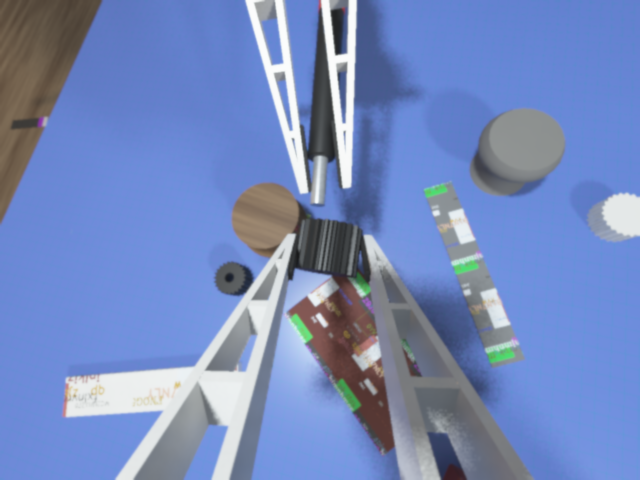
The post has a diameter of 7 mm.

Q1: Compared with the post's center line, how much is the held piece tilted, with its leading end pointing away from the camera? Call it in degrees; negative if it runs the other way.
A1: 2
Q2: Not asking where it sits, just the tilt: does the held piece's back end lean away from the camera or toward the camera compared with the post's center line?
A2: Toward
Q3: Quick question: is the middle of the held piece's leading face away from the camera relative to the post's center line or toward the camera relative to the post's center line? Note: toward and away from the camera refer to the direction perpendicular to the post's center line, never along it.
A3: Toward
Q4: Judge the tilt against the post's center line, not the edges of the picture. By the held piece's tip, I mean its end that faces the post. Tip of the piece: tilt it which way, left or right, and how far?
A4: 5° to the left
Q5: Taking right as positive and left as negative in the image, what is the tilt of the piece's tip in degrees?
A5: 5°
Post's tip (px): [317, 205]
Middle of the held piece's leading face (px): [332, 226]
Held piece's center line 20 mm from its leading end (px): [325, 271]
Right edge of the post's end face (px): [324, 205]
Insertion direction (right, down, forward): [0.07, -0.99, 0.14]
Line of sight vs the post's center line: 76°
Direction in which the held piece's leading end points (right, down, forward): [0.15, -0.97, 0.17]
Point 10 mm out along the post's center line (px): [316, 226]
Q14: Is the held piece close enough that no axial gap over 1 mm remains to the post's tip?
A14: No
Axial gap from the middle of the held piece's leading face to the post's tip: 11 mm
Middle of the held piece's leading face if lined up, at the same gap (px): [315, 227]
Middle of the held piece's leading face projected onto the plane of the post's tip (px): [333, 203]
